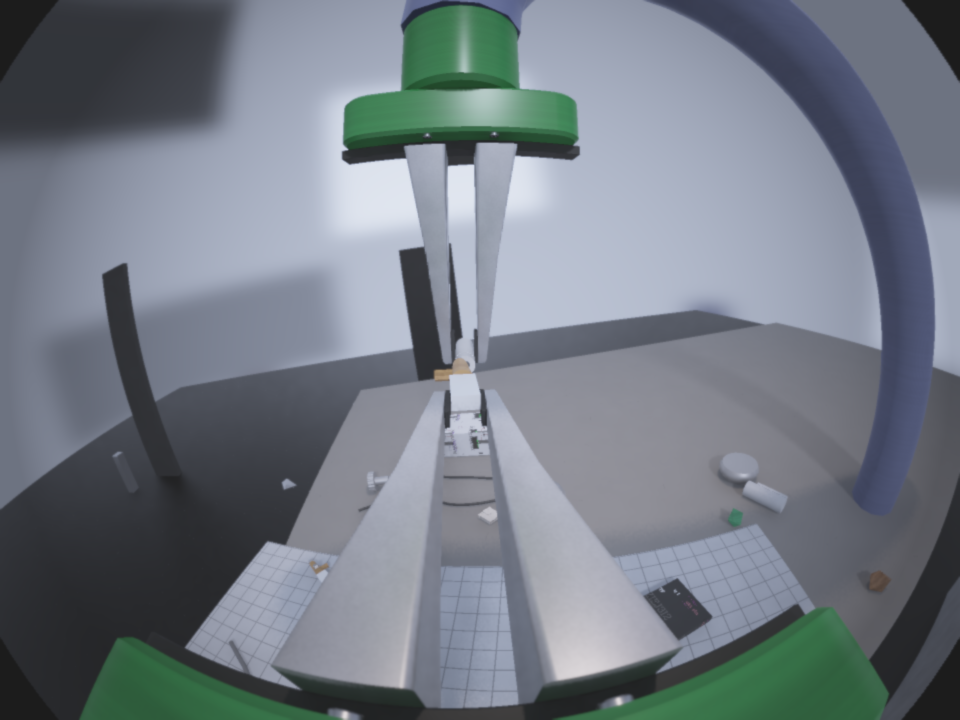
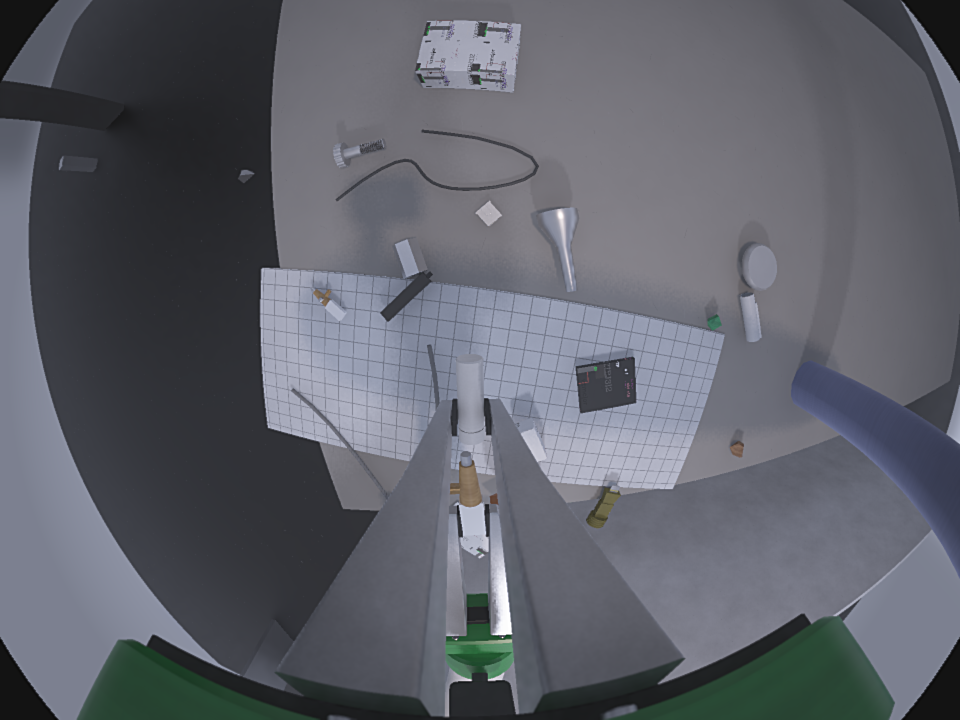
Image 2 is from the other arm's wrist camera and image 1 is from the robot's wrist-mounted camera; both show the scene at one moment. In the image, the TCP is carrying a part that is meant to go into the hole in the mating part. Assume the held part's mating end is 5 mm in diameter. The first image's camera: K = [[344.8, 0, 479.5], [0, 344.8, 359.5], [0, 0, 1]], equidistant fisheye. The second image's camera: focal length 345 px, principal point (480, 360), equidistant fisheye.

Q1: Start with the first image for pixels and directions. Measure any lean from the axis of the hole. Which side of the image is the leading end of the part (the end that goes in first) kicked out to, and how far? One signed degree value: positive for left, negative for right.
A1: 3°

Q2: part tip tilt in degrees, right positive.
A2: -3

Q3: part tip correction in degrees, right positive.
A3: 3

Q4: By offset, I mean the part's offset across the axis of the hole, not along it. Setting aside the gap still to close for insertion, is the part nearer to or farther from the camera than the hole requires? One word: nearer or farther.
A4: nearer

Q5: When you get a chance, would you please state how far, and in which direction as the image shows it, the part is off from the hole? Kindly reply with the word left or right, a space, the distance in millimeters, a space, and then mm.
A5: left 3.0 mm

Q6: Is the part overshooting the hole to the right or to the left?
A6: left
